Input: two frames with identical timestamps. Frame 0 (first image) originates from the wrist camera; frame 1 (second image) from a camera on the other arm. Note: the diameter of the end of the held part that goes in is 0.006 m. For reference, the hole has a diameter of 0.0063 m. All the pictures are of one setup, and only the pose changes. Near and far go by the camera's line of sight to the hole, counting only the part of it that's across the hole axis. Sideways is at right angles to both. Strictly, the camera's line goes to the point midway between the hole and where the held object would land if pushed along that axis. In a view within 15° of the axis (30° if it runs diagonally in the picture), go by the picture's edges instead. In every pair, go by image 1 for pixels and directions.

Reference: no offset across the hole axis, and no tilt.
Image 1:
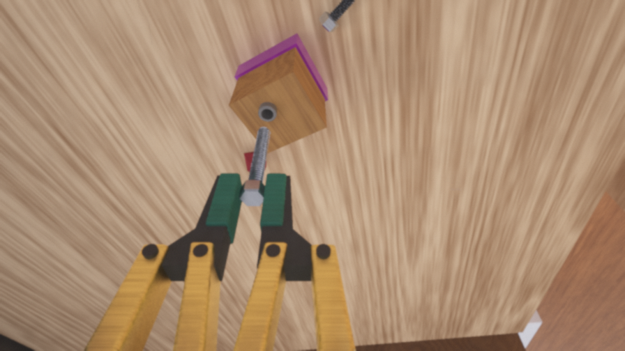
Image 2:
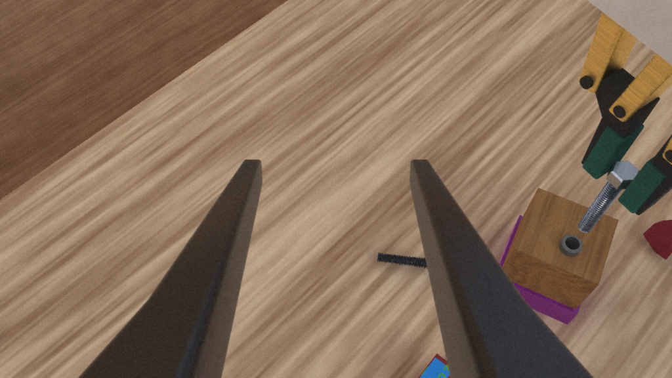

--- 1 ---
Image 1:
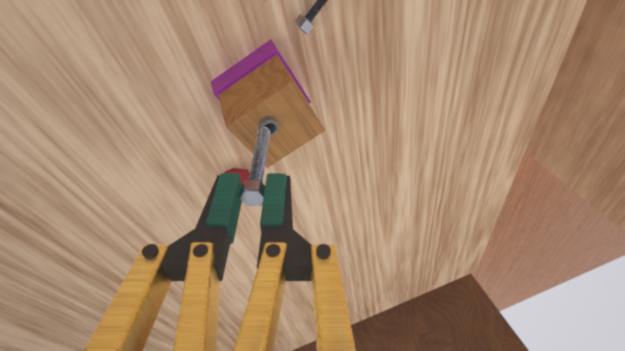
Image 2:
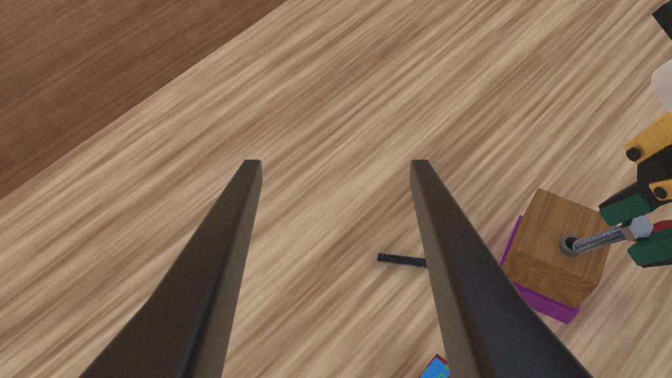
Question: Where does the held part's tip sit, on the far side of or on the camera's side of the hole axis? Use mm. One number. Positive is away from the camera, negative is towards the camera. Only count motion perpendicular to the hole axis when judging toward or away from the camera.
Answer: -1.6
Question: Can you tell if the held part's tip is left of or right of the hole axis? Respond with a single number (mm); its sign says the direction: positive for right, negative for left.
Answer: -3.0
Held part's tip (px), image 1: [264, 131]
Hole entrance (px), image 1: [269, 128]
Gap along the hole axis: 2.6 mm

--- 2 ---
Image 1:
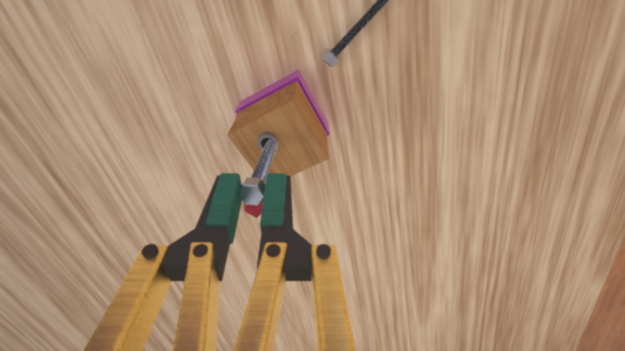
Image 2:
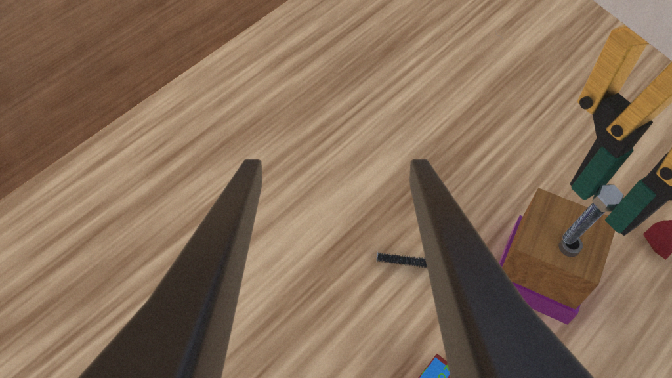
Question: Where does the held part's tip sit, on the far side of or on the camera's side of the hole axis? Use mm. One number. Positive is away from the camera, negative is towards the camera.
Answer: -0.7
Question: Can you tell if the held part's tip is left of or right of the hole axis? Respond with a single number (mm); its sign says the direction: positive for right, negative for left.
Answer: +2.5
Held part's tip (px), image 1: [272, 144]
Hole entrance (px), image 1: [267, 143]
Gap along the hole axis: 0.4 mm

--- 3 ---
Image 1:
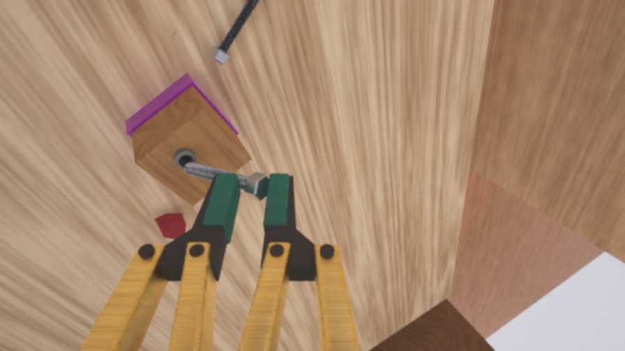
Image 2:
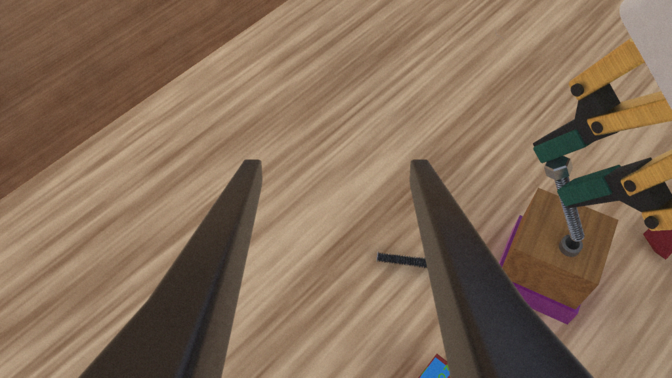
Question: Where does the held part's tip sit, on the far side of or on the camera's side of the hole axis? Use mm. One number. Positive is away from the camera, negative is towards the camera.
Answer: +3.1
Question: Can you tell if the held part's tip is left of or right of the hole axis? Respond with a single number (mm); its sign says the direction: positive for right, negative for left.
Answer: +0.4
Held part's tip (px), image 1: [189, 168]
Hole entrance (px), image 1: [186, 161]
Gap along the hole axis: 1.6 mm

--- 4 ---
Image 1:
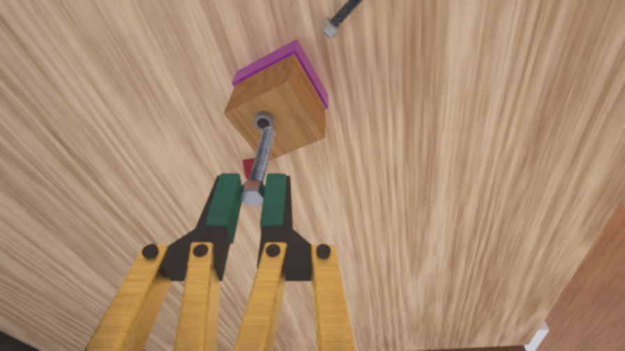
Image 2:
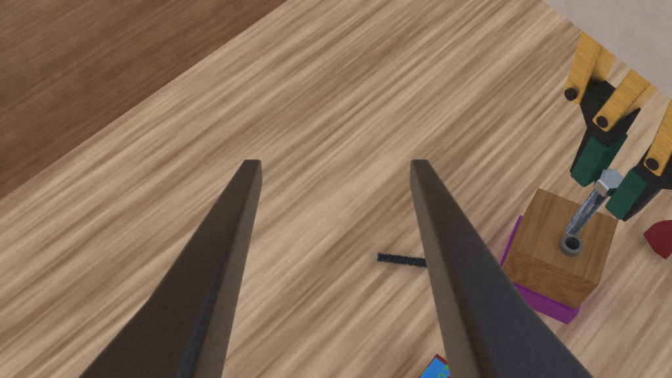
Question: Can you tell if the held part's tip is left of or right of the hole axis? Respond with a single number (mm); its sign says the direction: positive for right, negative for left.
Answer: +3.5
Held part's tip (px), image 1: [269, 131]
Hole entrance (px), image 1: [263, 123]
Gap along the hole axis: 6.6 mm

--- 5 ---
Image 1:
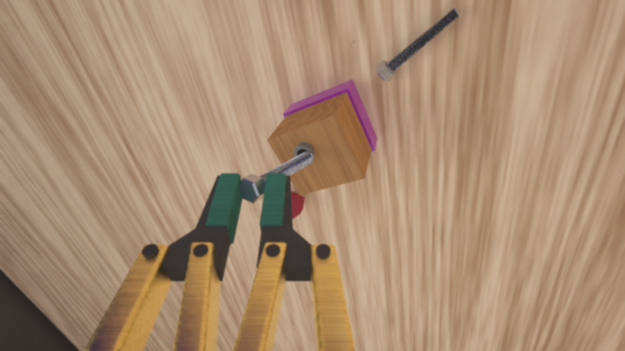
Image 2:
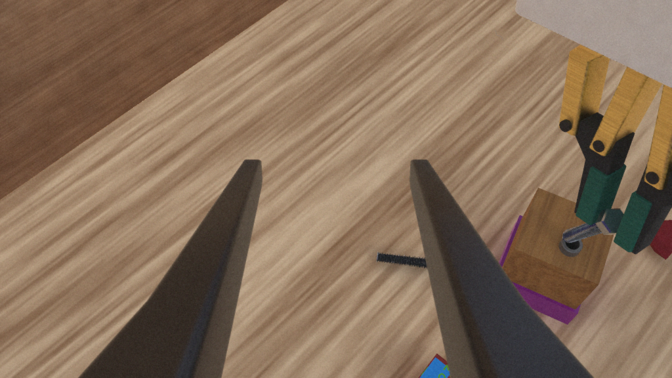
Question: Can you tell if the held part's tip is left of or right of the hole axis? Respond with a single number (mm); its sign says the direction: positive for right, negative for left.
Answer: +3.0
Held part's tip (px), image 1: [308, 157]
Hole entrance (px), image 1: [302, 154]
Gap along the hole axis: 1.3 mm
